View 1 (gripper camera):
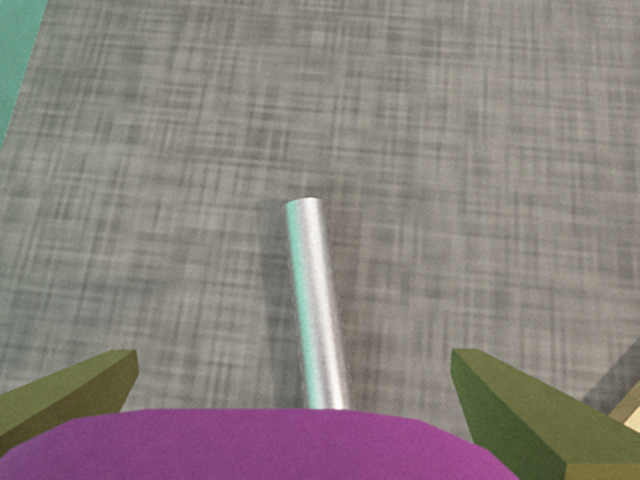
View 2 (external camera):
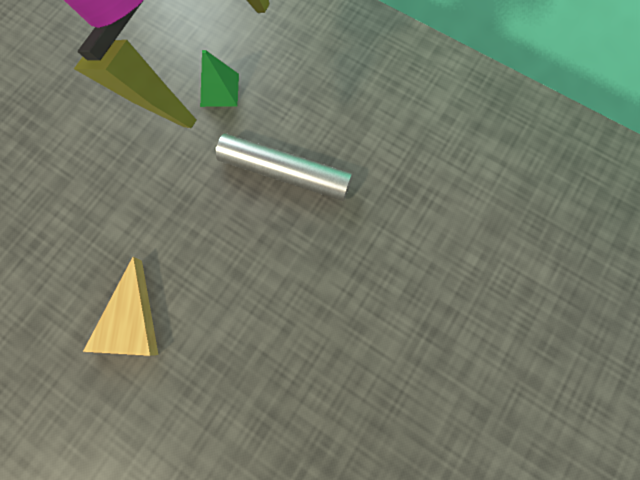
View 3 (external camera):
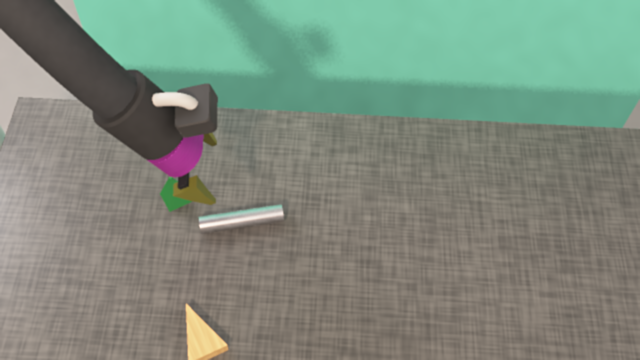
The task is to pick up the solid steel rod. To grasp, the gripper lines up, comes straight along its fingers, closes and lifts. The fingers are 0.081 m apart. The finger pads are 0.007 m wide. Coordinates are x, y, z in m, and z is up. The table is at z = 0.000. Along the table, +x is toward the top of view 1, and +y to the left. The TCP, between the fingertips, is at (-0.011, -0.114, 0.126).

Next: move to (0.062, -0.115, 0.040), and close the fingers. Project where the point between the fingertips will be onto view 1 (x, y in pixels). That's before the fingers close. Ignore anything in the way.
(311, 204)

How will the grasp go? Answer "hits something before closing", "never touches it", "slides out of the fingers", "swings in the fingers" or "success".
never touches it
